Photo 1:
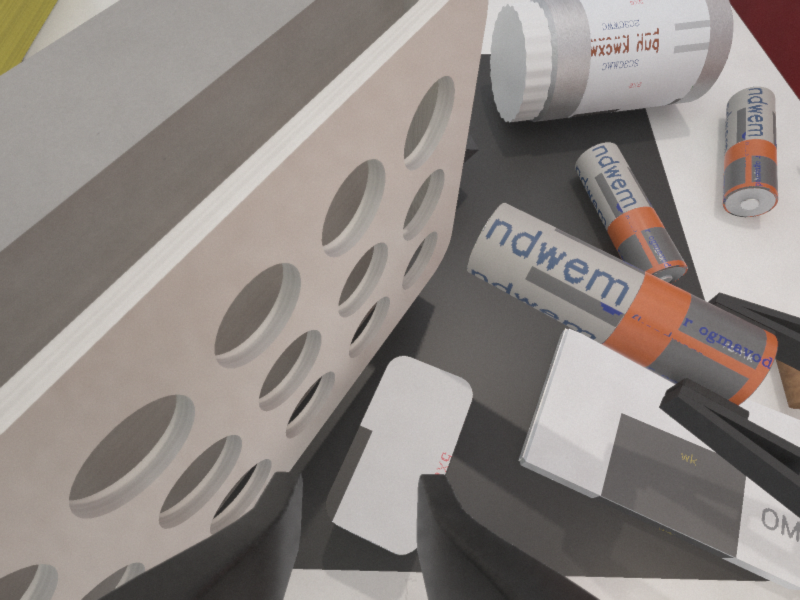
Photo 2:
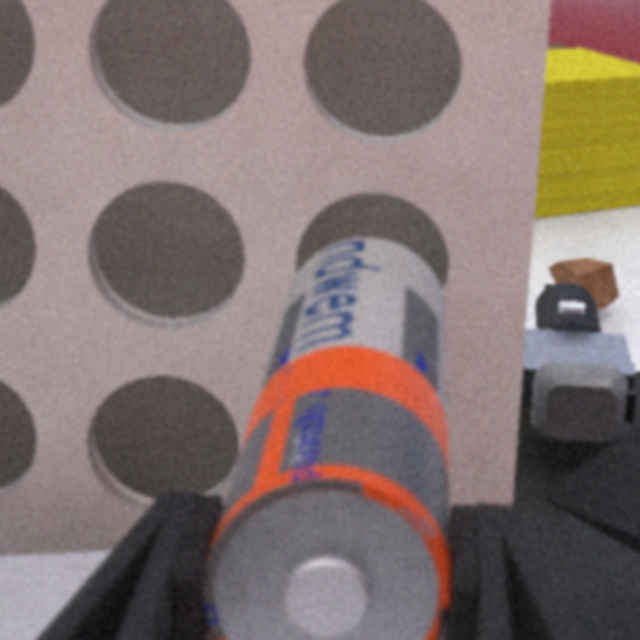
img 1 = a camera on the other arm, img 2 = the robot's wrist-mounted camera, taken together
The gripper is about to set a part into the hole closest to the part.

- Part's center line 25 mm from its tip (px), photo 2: (355, 386)
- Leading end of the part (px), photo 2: (366, 312)
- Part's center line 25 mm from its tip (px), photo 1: (570, 281)
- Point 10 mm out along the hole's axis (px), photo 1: (454, 221)
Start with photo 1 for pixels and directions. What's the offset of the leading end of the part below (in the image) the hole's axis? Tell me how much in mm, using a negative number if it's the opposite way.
0
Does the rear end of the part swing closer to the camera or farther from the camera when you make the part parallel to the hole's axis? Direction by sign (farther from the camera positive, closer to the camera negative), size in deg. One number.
0
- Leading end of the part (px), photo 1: (485, 237)
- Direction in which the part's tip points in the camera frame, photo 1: [-0.83, -0.49, 0.26]
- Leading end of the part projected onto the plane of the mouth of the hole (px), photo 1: (424, 205)
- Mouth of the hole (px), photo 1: (424, 205)
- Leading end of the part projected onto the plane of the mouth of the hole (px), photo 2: (372, 266)
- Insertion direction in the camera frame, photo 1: [-0.83, -0.49, 0.26]
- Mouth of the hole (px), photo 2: (372, 266)
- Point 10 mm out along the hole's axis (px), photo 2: (369, 289)
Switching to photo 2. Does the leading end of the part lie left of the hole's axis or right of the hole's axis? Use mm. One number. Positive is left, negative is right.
0
